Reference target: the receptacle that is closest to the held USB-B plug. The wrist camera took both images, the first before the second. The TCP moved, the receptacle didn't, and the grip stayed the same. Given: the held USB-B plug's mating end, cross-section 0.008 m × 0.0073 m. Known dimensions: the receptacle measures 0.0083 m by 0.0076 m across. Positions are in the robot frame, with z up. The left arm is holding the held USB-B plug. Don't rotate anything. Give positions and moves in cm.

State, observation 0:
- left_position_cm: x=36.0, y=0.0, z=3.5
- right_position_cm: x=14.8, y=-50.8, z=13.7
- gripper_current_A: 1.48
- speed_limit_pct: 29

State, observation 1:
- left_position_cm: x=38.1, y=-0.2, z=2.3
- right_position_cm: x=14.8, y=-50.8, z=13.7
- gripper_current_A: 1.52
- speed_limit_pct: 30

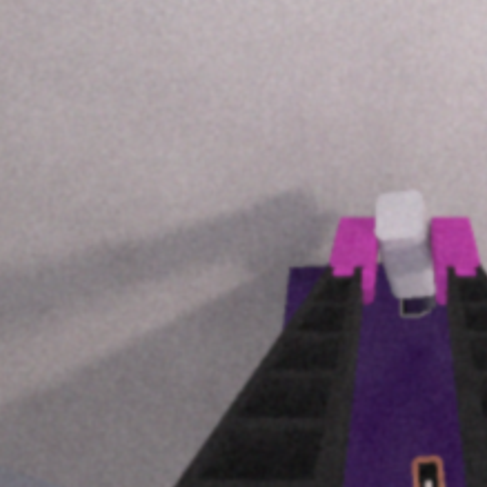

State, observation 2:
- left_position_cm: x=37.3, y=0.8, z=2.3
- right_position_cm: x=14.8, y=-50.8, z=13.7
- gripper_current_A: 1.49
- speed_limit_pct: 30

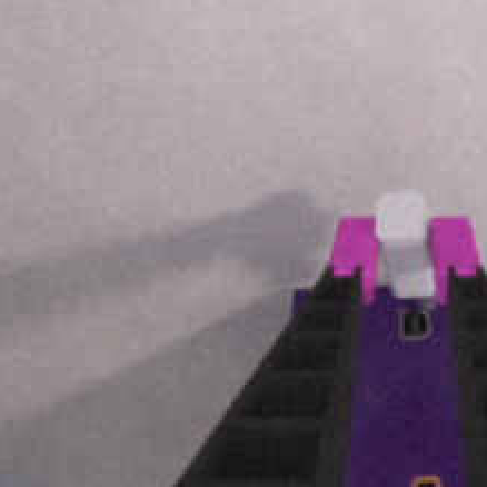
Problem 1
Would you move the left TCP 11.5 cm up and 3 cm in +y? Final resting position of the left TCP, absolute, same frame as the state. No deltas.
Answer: x=37.3, y=3.8, z=13.8
